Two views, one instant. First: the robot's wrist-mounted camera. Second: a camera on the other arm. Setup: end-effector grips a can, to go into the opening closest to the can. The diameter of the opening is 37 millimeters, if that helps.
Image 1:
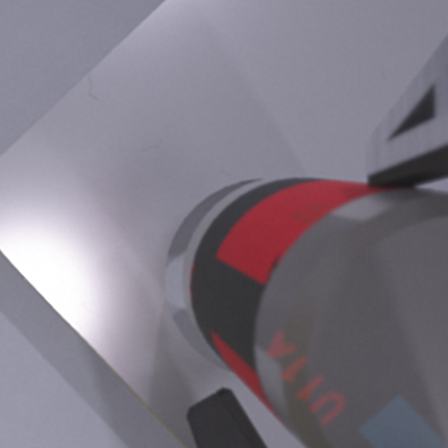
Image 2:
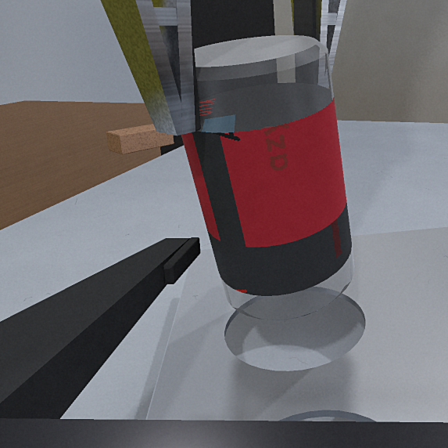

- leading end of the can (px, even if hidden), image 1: (278, 275)
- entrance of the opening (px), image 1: (265, 278)
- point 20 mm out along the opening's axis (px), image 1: (300, 275)
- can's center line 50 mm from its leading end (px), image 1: (411, 340)
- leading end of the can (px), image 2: (291, 279)
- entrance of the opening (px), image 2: (296, 322)
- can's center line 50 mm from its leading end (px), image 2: (255, 93)
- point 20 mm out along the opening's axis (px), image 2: (292, 254)
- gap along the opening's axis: 12 mm
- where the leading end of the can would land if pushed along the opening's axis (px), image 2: (293, 320)
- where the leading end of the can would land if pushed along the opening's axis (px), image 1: (258, 276)
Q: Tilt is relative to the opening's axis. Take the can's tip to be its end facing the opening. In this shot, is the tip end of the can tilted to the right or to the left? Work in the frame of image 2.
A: It's tilted to the right.
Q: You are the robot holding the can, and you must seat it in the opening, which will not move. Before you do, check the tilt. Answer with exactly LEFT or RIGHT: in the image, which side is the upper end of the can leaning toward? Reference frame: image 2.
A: LEFT
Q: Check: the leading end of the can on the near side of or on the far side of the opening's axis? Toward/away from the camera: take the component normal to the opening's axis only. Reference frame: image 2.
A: far side
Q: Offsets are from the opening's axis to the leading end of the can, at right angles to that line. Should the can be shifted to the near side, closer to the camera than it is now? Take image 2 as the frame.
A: Yes
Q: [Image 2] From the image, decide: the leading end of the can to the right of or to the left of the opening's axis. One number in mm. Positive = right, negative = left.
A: -1
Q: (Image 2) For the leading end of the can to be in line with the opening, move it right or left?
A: right
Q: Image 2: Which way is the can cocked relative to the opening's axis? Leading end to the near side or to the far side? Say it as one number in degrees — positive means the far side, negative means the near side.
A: 8
